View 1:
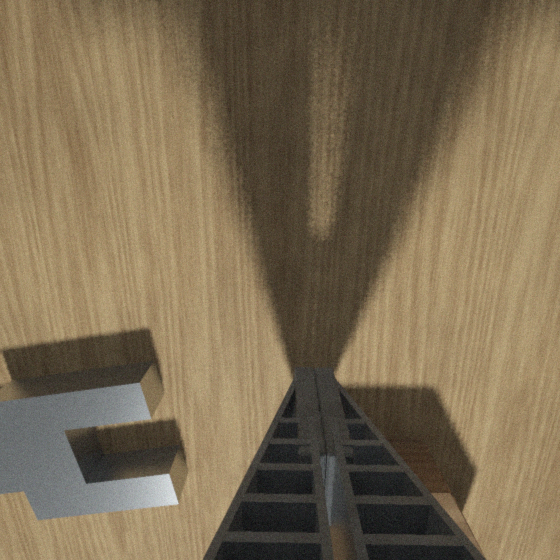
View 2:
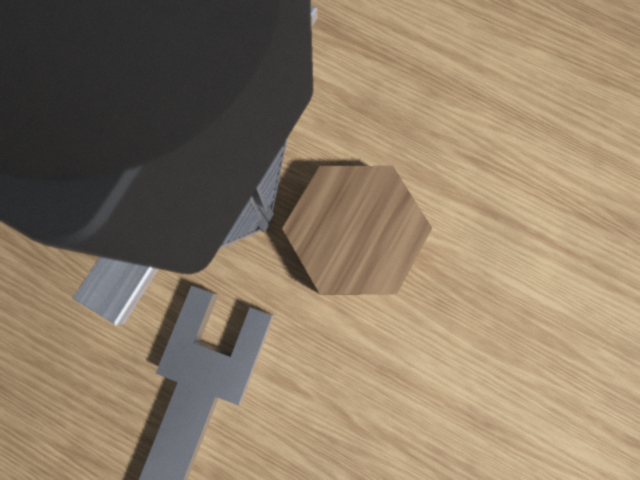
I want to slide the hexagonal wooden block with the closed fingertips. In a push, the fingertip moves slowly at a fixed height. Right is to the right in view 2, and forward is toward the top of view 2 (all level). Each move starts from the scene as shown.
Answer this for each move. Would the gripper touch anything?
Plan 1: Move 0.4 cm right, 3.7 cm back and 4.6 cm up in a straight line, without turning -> No
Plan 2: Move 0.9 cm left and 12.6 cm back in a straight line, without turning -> Yes
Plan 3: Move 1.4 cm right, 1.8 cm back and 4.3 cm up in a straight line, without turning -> No
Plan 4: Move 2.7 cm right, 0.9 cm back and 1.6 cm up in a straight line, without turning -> Yes
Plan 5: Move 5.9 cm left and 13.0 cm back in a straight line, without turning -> Yes
